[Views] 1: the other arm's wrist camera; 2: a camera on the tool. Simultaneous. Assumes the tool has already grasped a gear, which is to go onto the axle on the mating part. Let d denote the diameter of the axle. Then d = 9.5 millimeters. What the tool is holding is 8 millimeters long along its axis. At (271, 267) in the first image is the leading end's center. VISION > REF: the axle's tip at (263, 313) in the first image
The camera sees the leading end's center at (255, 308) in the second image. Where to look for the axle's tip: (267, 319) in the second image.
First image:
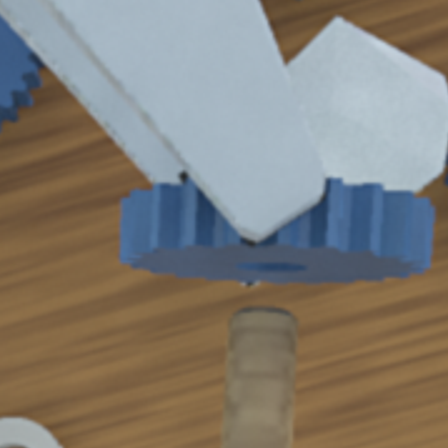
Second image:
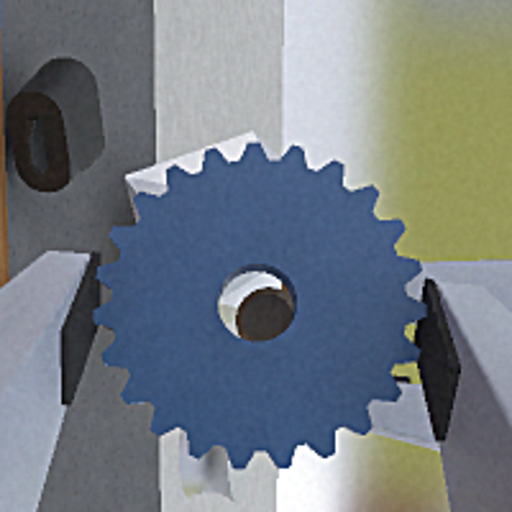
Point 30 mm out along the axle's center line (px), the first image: (275, 100)
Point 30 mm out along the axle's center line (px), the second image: (225, 289)
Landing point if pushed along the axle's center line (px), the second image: (263, 314)
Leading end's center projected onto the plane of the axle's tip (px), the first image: (268, 314)
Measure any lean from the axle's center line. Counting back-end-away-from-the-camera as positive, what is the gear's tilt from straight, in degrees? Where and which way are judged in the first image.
-11 degrees
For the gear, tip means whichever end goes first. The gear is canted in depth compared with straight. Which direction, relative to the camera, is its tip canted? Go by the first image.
Away from the camera
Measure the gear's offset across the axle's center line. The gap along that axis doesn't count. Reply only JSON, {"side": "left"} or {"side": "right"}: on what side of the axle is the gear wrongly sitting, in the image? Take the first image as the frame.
{"side": "right"}
